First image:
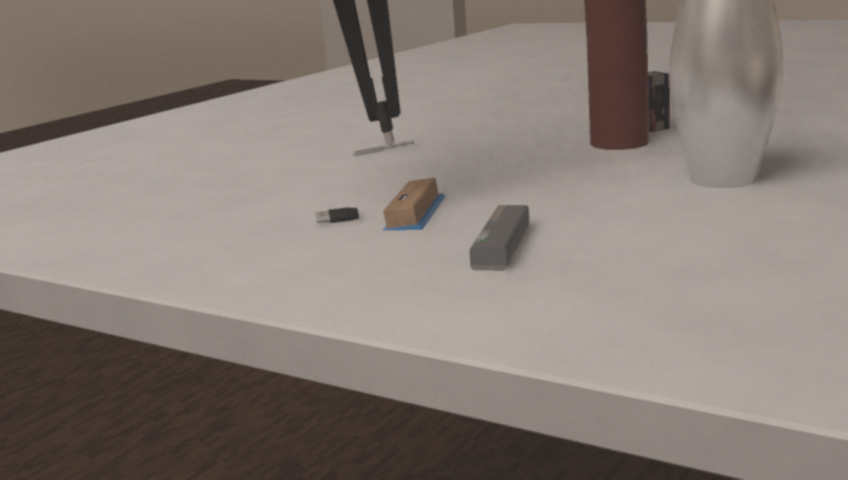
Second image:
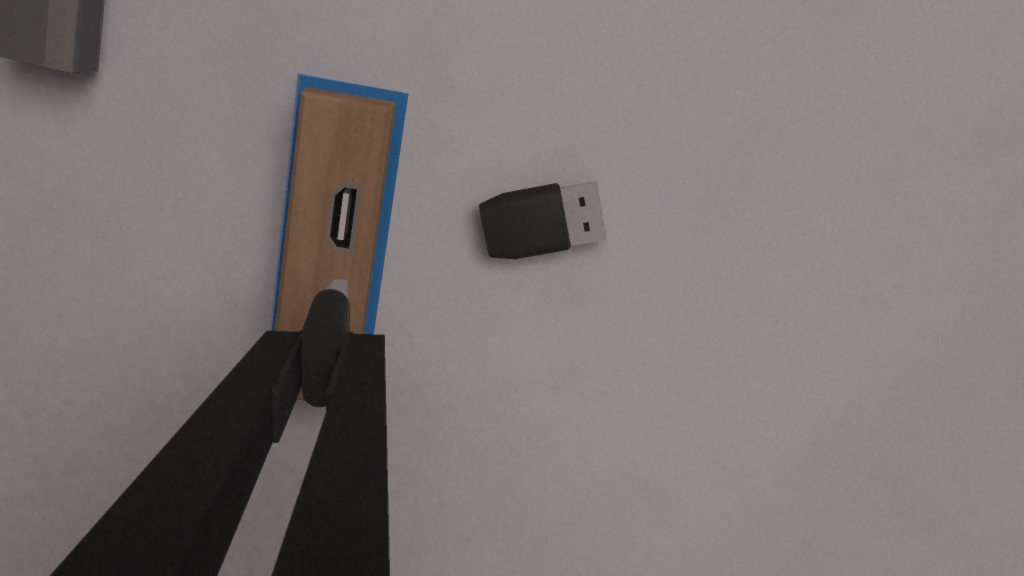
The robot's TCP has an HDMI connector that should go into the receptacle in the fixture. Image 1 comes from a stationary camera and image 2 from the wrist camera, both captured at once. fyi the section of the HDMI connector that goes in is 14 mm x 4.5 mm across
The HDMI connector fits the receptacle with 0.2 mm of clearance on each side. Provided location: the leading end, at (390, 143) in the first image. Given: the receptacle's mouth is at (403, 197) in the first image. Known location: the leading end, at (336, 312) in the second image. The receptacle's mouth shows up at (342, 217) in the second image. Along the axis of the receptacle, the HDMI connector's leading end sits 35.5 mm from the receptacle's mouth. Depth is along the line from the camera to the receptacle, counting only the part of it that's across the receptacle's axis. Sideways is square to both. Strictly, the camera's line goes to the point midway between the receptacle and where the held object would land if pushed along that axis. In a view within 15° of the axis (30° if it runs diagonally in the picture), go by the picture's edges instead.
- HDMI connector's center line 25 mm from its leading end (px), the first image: (382, 107)
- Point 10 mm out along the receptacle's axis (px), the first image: (400, 183)
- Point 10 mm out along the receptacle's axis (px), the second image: (337, 227)
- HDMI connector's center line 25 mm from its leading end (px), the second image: (321, 362)
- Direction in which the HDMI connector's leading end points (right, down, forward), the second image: [-0.07, -0.33, 0.94]
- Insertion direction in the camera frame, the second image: [-0.05, -0.29, 0.96]
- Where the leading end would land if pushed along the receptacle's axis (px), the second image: (354, 265)
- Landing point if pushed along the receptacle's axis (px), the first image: (401, 193)
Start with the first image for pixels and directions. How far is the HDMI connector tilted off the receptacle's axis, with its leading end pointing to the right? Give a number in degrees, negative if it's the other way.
1
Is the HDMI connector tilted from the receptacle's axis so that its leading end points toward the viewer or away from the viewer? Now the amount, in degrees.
Toward, 3°
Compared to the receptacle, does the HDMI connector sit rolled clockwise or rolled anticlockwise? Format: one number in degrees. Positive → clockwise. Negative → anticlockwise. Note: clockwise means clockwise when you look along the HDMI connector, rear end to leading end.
-7
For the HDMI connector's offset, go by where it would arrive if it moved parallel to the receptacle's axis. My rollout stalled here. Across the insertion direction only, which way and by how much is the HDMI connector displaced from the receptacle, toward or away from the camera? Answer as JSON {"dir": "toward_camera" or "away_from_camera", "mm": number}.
{"dir": "away_from_camera", "mm": 12}
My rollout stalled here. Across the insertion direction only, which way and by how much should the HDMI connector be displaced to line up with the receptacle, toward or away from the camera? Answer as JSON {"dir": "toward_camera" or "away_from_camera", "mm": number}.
{"dir": "toward_camera", "mm": 12}
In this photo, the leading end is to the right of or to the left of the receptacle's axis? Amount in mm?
Left, 1 mm
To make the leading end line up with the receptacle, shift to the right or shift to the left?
Right
